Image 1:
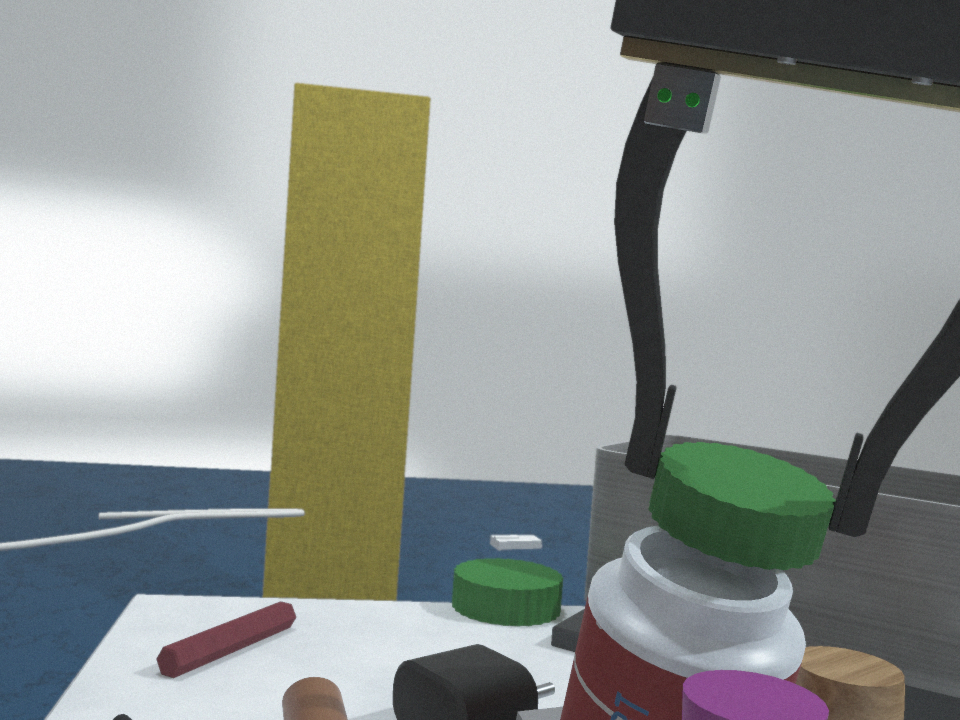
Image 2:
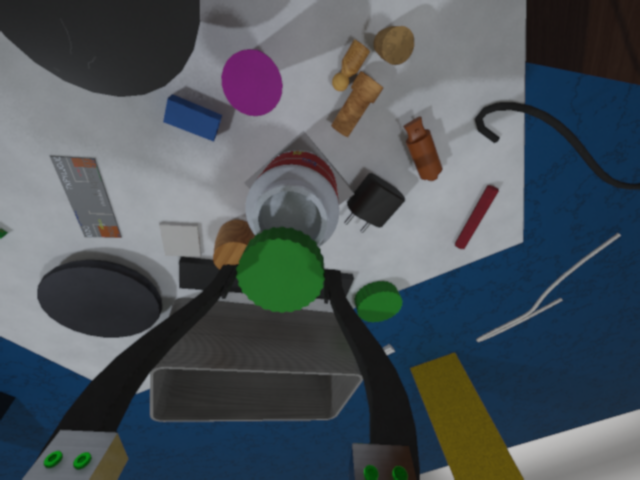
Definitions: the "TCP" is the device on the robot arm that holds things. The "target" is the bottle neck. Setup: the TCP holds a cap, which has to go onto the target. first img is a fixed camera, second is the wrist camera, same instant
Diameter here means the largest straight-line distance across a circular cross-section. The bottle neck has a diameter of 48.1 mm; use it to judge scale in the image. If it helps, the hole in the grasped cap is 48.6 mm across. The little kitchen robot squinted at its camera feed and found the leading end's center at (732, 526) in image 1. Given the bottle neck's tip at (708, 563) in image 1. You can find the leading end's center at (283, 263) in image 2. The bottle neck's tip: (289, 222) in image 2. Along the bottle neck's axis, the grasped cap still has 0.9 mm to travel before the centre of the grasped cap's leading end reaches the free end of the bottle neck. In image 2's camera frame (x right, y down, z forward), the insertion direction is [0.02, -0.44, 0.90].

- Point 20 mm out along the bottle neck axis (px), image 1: (724, 499)
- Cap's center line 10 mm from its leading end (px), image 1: (740, 497)
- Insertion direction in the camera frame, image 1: [-0.17, 0.95, 0.27]
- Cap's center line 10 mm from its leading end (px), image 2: (281, 271)
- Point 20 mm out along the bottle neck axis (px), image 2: (286, 236)
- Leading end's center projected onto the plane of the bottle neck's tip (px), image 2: (284, 262)
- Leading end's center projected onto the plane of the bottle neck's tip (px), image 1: (732, 528)
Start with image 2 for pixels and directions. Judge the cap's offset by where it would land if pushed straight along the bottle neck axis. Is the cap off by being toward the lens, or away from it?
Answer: Away from the lens, 29.6 mm.
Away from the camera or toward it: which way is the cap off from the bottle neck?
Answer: away
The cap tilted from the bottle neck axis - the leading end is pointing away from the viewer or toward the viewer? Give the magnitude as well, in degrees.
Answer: 0°
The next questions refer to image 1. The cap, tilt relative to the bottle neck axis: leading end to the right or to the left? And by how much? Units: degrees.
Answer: 0°
